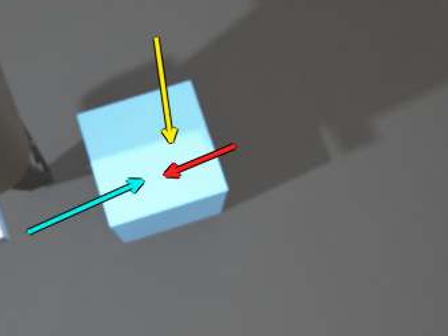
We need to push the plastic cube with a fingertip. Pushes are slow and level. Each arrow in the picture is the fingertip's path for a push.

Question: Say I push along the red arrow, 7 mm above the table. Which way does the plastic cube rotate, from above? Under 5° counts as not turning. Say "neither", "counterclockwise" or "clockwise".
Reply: neither
